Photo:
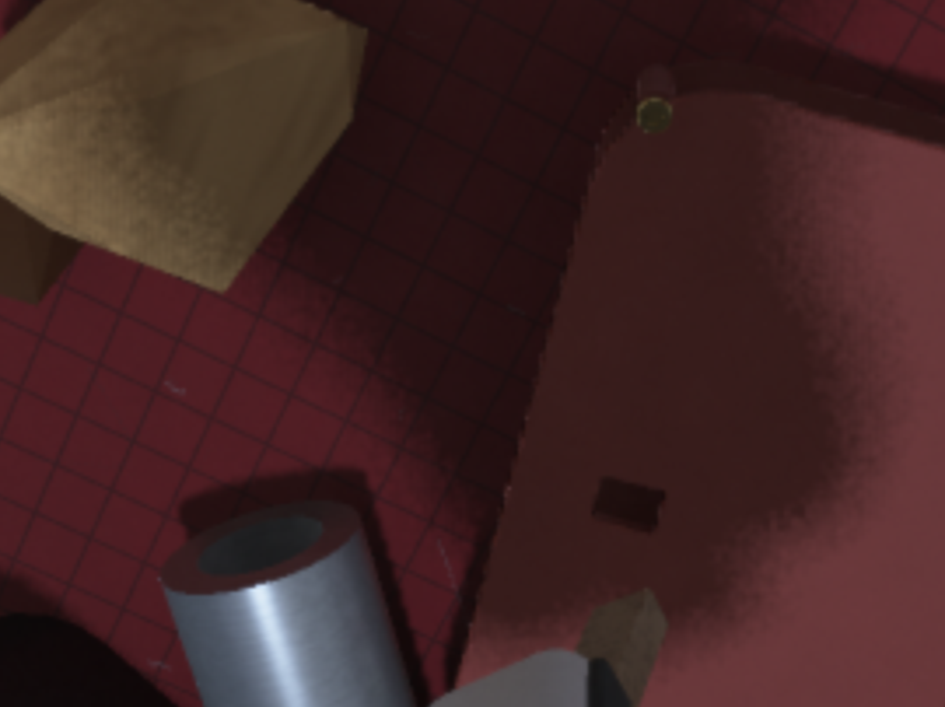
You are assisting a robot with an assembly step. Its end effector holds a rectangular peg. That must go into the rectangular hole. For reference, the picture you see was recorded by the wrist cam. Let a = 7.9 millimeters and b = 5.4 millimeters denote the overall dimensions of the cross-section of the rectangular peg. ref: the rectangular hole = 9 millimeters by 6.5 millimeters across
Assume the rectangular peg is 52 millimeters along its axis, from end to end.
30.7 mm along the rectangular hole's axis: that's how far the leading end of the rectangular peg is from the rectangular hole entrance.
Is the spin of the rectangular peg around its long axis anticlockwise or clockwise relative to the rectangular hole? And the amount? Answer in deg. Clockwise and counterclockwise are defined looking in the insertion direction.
42.0° anticlockwise

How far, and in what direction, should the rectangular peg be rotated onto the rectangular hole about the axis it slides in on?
42.0 degrees clockwise

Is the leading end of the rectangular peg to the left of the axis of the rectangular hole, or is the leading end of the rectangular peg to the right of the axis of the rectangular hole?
right

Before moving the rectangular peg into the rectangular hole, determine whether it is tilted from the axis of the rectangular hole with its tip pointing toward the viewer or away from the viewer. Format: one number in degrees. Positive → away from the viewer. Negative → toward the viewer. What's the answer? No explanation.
0.3

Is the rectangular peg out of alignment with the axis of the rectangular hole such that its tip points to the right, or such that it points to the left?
right

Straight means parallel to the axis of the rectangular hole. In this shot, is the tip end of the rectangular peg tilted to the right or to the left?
It's tilted to the right.

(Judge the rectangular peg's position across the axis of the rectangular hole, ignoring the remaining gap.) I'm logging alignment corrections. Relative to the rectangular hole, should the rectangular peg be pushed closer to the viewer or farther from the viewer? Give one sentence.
It should be pushed closer to the viewer.

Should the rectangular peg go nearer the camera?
Yes

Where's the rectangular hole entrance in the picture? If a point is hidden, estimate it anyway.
[628, 506]

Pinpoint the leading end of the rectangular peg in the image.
[630, 616]

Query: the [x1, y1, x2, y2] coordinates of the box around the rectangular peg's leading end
[591, 586, 669, 646]

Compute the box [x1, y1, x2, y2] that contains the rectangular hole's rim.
[590, 476, 666, 535]

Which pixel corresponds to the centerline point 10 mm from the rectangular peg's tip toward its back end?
[615, 655]

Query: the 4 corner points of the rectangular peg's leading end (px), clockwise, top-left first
[591, 608], [649, 586], [669, 625], [611, 646]

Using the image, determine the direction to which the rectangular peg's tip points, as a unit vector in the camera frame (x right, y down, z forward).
[0.18, -0.35, 0.92]

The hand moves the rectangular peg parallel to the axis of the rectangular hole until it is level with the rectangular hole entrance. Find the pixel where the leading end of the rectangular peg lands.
[635, 513]

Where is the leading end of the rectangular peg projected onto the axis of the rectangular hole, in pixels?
[622, 609]
